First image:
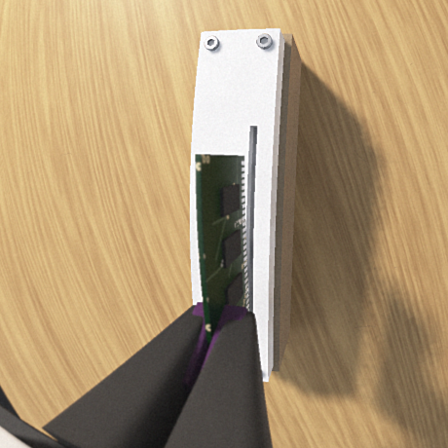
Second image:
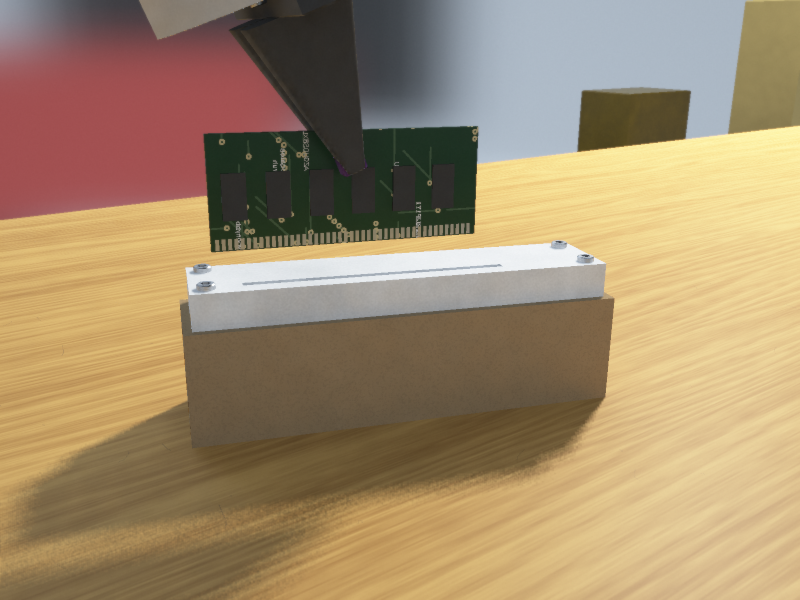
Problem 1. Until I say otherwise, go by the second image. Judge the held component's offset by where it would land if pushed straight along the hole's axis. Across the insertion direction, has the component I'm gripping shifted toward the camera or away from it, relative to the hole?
It has shifted toward the camera.
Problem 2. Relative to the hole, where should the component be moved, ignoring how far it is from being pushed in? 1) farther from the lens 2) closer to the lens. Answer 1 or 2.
1
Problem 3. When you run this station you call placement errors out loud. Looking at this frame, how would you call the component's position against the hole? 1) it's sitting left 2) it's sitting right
1
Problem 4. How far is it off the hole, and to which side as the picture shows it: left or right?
9.6 mm to the left
